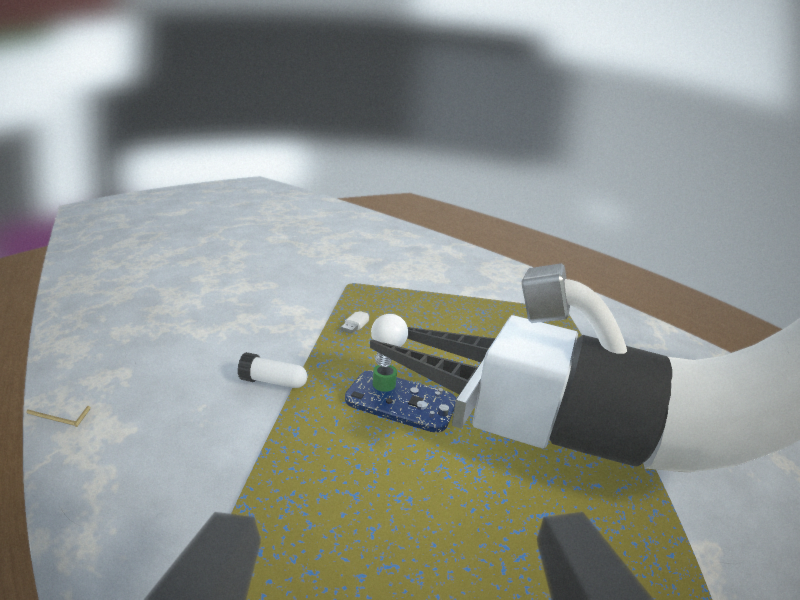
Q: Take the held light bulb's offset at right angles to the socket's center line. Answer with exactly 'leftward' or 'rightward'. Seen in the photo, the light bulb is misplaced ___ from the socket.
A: leftward
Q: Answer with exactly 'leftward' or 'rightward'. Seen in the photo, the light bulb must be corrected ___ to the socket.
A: rightward
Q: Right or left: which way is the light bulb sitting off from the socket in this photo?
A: left
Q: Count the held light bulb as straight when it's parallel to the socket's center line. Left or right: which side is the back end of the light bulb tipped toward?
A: Right
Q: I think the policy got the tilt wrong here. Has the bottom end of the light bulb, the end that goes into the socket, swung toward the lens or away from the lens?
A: away
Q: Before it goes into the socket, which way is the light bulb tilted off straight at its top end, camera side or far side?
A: Camera side
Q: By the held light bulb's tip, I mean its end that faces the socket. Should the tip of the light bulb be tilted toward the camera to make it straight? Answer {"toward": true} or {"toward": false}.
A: {"toward": true}
